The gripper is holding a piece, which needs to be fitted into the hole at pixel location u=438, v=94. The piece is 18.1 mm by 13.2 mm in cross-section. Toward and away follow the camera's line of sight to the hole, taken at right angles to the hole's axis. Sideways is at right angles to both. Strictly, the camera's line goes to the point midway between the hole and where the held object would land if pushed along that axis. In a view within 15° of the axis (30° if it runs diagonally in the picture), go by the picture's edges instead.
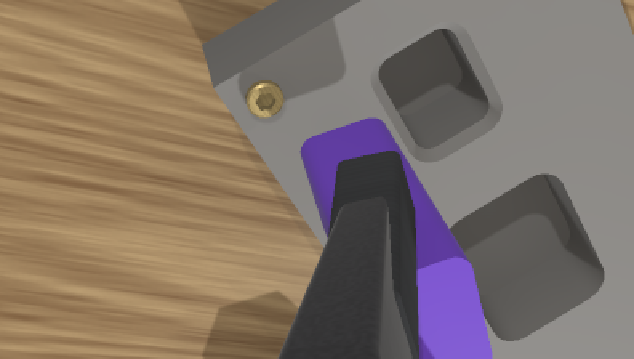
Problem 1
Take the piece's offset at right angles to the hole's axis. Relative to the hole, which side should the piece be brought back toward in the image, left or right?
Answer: Right
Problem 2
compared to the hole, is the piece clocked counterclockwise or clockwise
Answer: clockwise
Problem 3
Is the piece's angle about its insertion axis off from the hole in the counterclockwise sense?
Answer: No.
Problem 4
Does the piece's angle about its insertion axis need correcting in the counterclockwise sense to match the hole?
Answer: Yes.
